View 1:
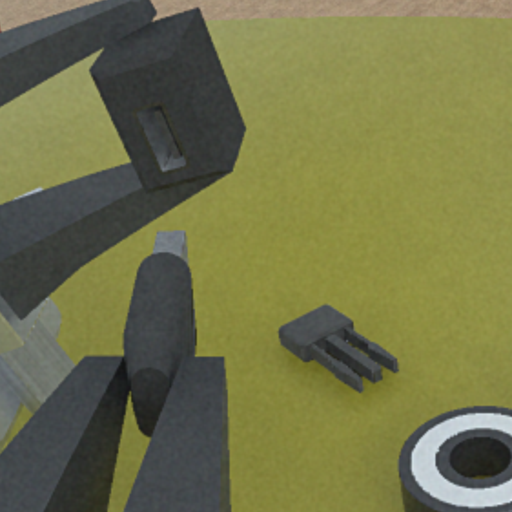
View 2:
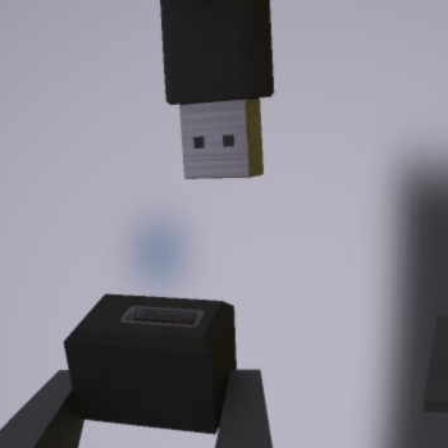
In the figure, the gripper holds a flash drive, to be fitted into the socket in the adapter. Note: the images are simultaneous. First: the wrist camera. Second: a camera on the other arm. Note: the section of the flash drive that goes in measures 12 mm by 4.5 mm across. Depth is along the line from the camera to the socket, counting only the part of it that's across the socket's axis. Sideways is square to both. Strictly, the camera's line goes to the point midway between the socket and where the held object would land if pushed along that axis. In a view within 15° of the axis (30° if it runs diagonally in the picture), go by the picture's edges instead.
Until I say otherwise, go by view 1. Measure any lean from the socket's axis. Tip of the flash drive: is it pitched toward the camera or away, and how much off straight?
Away, 10°
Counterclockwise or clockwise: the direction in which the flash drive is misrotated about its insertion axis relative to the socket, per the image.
clockwise
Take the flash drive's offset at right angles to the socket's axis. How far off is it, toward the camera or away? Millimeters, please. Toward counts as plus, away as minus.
-5.8 mm
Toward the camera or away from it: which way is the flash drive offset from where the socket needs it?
Away
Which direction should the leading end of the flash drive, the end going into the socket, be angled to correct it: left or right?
right
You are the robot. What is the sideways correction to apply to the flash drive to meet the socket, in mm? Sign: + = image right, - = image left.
-9.6 mm
